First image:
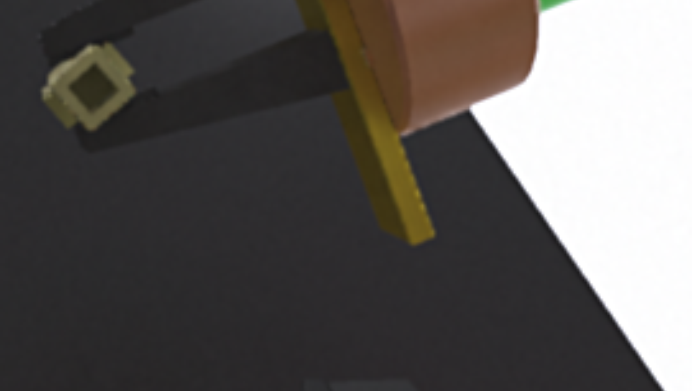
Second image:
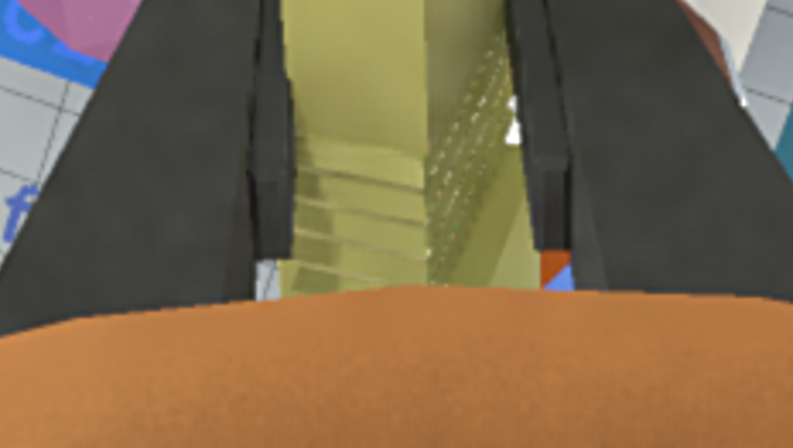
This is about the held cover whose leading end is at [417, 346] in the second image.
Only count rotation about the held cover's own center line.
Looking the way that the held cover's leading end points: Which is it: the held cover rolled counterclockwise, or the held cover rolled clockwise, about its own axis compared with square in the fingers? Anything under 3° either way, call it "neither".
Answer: clockwise

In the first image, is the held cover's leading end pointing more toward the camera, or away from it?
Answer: toward
